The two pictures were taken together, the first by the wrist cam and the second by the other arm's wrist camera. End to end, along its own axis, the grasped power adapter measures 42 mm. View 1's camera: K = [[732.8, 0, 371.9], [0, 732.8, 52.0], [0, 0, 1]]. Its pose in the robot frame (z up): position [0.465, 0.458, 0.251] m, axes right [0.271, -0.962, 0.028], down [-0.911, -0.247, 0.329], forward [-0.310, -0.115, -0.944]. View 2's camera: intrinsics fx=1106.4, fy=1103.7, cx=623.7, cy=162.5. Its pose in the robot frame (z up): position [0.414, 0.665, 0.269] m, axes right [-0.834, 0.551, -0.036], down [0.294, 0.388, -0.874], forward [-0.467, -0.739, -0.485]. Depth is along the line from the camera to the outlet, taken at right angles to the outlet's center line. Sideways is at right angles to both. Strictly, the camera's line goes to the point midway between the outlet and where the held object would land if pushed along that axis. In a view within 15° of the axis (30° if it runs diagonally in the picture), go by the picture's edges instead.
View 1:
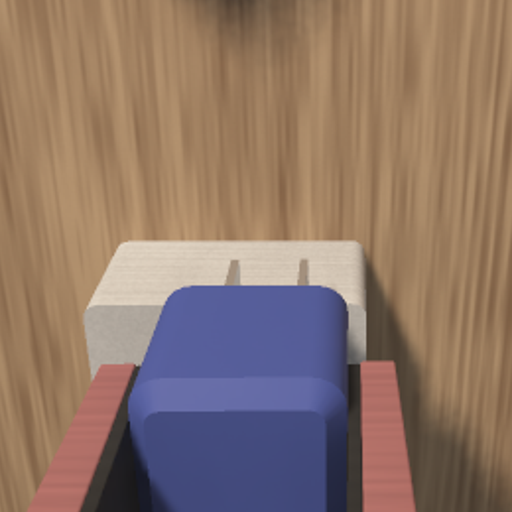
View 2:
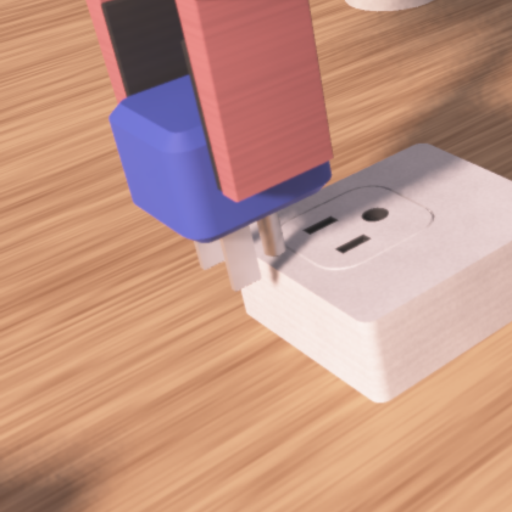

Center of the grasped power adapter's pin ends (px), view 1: (271, 295)
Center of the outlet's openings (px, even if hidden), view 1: (263, 395)
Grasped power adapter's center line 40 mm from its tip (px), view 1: (240, 481)
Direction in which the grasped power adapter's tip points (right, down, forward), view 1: [-0.02, -0.33, 0.94]
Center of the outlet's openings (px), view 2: (354, 225)
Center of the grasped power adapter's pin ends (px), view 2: (252, 263)
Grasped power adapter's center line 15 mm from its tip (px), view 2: (238, 205)
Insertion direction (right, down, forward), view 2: [0.04, 0.87, 0.49]
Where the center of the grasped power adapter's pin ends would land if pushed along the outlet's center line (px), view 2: (253, 269)
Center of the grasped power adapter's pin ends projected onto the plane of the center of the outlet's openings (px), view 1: (272, 290)
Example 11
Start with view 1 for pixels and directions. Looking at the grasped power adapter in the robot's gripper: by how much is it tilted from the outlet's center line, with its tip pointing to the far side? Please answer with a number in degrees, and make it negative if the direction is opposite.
0
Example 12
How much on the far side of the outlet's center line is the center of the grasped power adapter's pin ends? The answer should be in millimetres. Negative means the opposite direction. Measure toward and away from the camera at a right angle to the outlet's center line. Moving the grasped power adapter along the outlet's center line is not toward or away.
-25.5
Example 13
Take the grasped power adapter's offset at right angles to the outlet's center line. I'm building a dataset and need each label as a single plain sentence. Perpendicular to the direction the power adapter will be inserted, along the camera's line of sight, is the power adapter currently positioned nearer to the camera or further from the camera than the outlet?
It is positioned nearer to the camera.
